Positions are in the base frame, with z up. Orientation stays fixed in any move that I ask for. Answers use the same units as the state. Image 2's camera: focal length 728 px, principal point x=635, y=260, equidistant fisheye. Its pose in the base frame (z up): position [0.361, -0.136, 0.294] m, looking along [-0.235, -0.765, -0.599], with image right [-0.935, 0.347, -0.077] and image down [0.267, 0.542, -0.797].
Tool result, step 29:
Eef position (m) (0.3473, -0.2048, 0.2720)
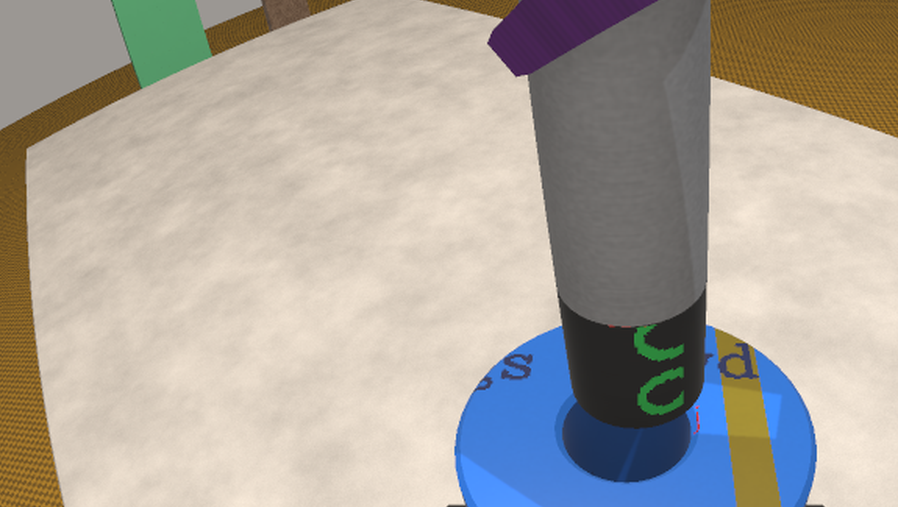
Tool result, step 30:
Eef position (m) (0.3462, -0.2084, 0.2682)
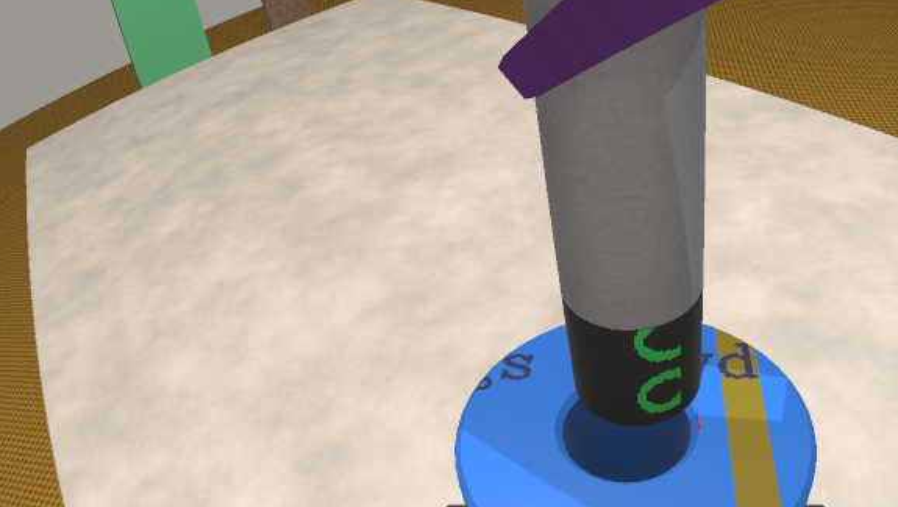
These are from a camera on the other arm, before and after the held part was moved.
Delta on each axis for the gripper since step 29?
(-0.0011, -0.0036, -0.0038)

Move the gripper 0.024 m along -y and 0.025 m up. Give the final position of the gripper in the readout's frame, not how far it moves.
(0.3462, -0.2324, 0.2932)
